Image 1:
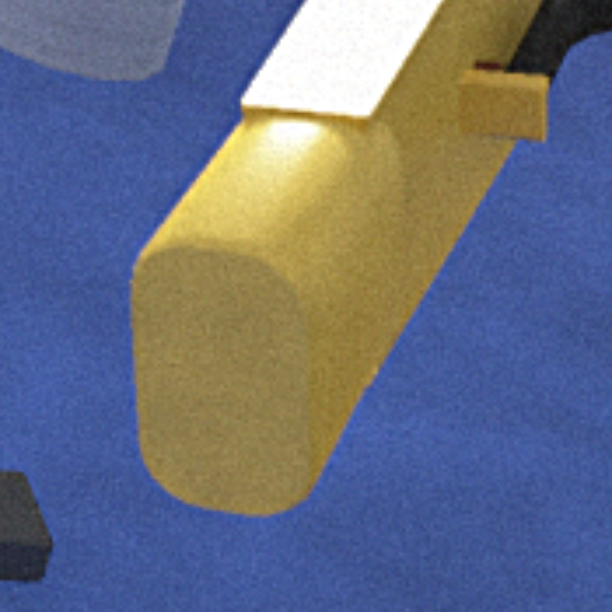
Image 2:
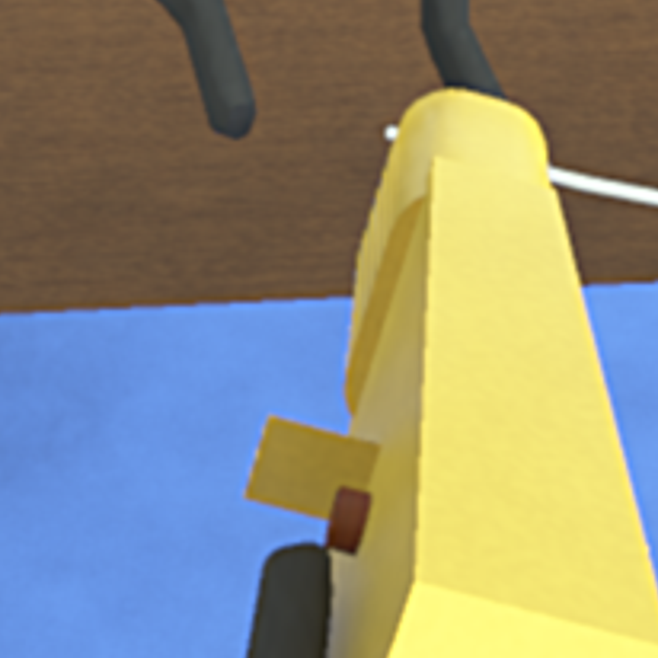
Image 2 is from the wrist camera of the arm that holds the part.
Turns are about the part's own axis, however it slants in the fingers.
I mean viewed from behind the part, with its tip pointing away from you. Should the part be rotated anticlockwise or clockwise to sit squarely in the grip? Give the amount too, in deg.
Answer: anticlockwise, 17°
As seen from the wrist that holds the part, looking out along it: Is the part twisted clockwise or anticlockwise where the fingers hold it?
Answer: clockwise
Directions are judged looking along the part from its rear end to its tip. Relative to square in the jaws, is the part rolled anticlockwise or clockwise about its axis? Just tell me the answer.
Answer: clockwise
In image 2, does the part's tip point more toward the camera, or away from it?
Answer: away
